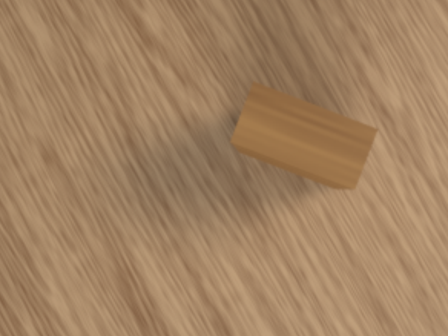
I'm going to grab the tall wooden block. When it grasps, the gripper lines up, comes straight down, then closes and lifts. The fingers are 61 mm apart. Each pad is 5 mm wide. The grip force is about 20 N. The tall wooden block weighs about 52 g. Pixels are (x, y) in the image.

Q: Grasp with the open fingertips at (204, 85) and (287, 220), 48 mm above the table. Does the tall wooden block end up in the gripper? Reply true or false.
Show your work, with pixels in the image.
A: Way in: clear.
The fingers overlap it by 42 mm from their tips.
They meet a corner or a slope.
That's too steep for friction to hold.
Answer: false
